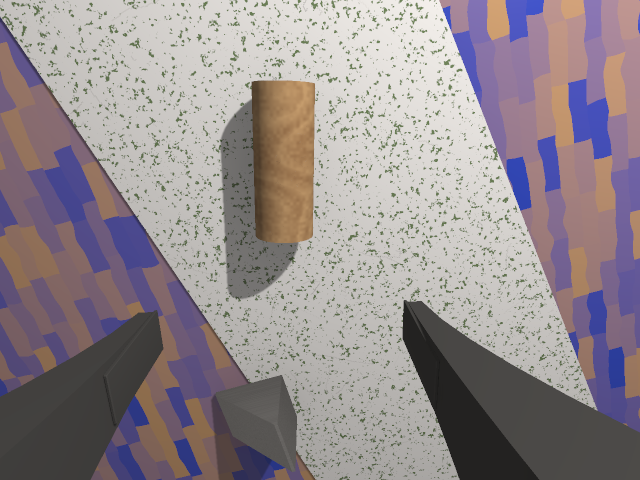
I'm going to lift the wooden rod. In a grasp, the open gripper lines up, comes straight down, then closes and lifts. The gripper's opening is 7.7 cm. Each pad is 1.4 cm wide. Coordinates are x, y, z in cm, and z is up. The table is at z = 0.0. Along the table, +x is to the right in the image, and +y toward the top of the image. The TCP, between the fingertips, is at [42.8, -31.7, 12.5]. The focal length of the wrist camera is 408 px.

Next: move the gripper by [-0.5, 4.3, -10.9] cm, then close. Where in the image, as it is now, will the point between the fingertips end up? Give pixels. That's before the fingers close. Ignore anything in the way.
[282, 157]

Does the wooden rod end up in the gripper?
Yes.

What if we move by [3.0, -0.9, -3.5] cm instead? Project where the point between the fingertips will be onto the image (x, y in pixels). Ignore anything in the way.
[360, 301]

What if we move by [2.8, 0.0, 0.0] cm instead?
[369, 323]

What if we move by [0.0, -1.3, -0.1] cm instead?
[283, 358]

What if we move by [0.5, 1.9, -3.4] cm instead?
[300, 238]

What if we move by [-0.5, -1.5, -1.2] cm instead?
[272, 346]

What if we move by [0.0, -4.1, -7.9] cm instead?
[292, 321]

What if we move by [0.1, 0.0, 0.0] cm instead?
[284, 324]
